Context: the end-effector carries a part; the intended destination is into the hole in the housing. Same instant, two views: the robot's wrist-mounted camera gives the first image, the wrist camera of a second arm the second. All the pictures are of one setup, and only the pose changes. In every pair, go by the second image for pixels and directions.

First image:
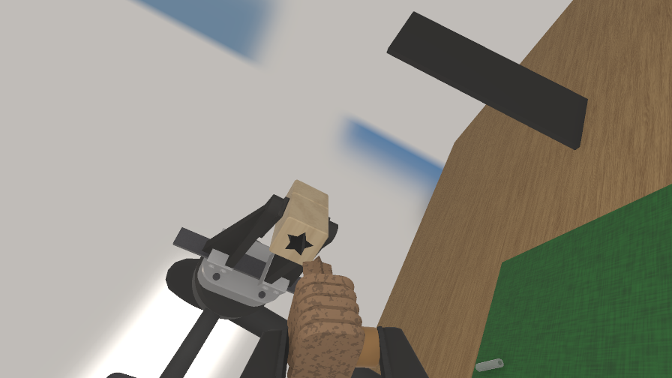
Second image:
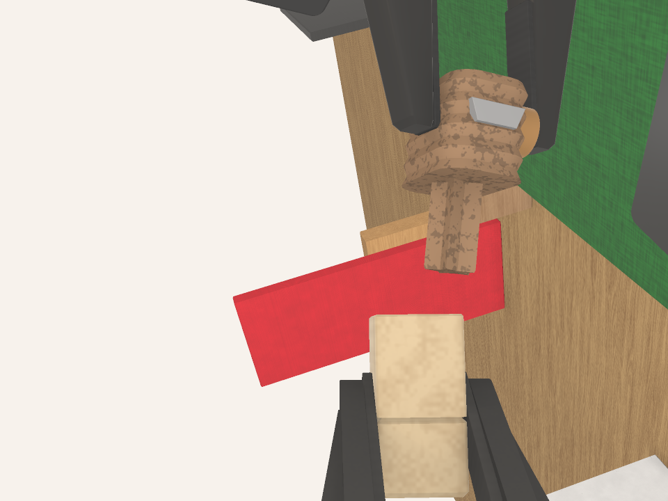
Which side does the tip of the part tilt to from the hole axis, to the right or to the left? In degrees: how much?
7° left
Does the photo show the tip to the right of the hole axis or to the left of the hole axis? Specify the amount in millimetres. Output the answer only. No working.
8 mm right
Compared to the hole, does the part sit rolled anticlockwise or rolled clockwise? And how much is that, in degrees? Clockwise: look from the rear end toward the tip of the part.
16° anticlockwise

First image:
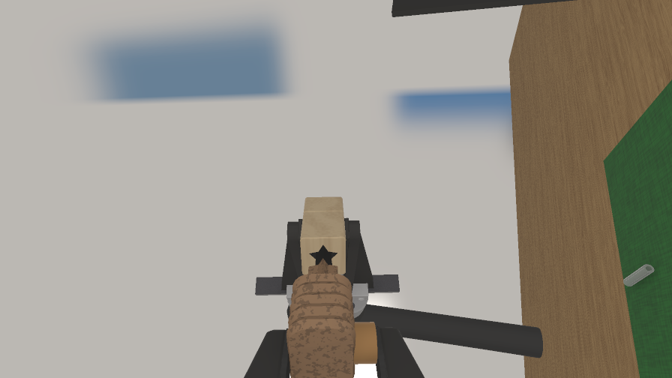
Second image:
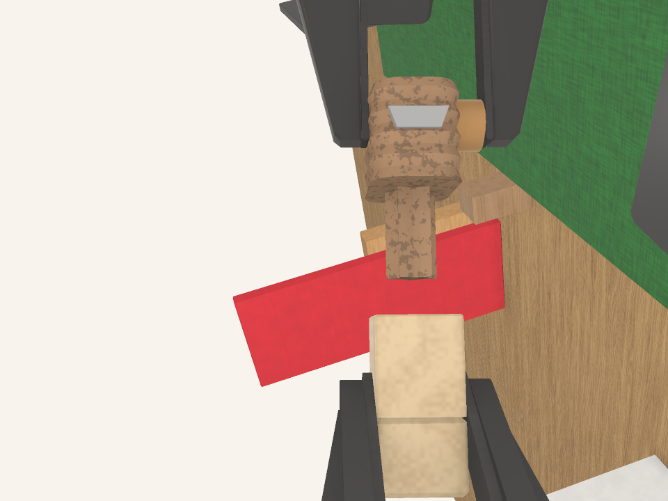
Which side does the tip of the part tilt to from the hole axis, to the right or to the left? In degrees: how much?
0°
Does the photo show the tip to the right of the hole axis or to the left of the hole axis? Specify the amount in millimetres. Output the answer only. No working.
0 mm
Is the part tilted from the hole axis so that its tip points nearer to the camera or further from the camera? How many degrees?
0°
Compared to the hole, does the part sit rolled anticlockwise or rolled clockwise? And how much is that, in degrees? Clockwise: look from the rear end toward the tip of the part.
0°

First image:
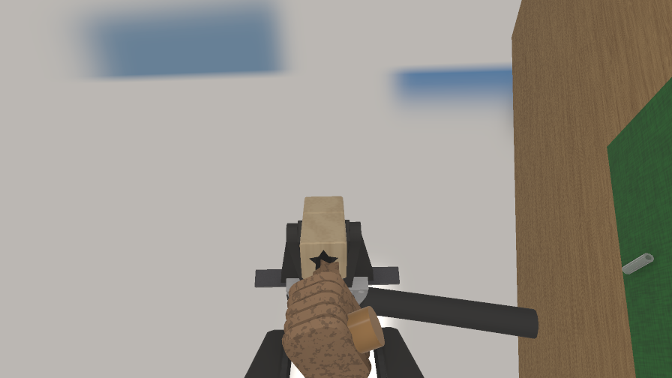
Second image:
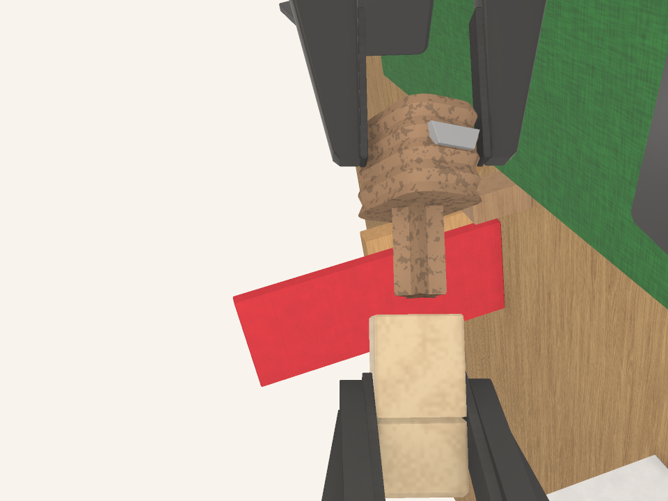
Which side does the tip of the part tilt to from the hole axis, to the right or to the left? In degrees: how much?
1° right
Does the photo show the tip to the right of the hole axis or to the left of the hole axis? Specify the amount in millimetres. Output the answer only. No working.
2 mm right
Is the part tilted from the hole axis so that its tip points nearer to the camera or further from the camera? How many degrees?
3° nearer
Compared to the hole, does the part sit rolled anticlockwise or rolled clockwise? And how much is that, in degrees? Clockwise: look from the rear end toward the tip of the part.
26° anticlockwise

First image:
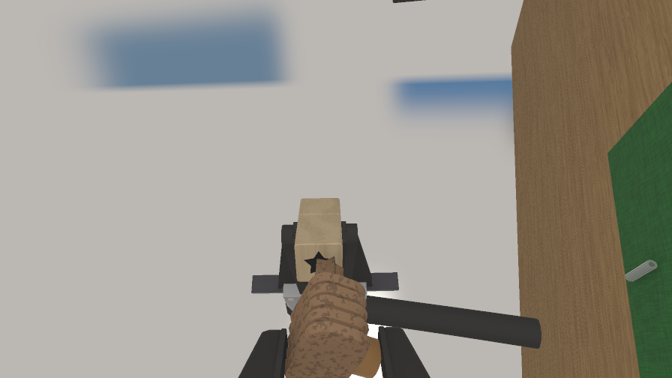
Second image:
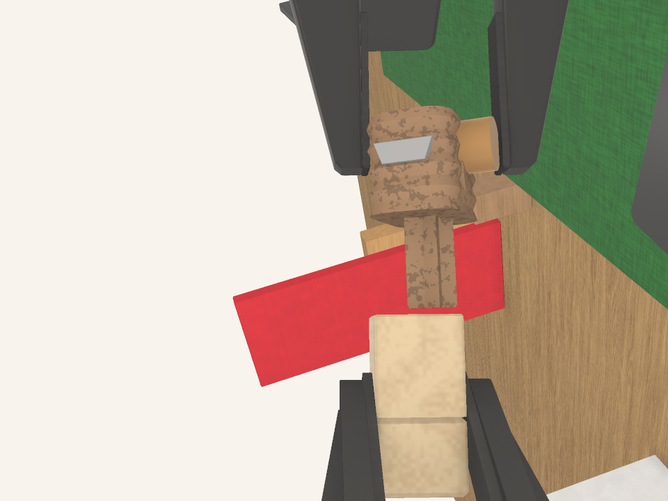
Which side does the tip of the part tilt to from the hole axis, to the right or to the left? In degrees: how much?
1° right
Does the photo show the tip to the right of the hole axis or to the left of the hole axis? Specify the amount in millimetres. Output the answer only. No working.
3 mm right
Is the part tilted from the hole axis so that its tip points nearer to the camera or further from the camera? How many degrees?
2° further
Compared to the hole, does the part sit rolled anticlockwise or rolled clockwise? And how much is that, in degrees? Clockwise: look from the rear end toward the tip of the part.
25° clockwise

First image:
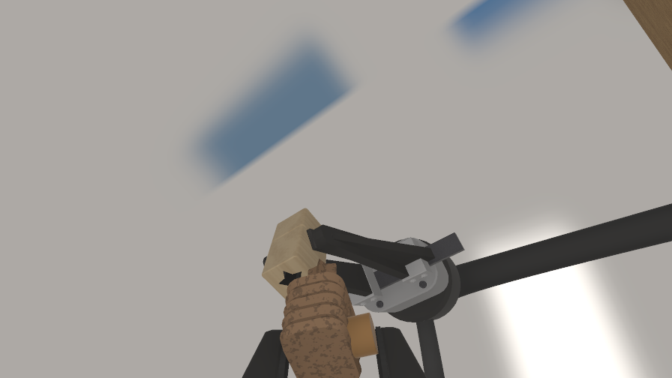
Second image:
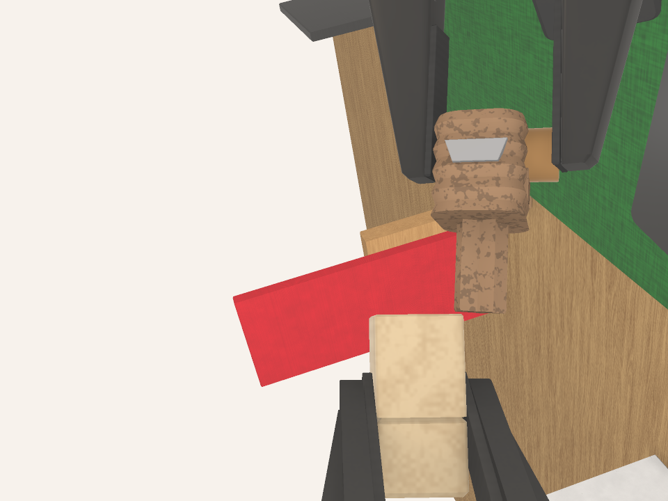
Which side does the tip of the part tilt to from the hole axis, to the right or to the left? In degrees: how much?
4° left
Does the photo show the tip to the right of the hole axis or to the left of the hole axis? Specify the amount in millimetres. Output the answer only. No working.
13 mm right
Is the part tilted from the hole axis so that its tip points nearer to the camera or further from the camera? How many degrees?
1° nearer
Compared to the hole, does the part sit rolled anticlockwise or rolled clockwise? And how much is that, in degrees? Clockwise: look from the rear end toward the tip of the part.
19° clockwise
